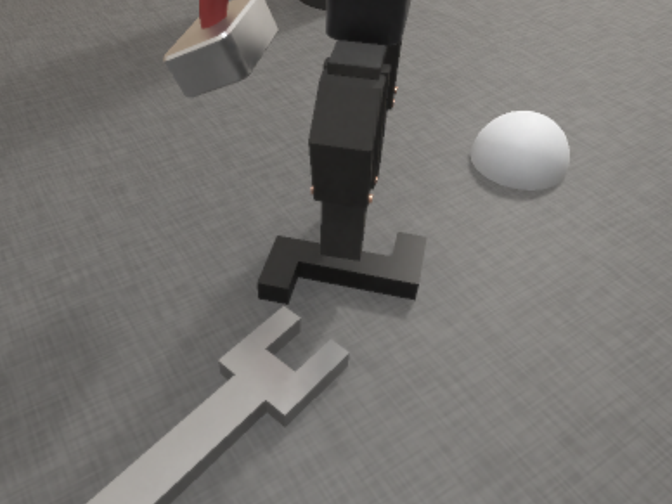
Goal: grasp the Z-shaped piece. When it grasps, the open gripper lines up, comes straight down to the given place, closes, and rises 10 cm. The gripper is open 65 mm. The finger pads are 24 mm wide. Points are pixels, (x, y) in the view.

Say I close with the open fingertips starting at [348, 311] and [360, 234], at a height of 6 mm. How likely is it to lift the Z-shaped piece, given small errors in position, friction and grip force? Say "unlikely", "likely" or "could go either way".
likely
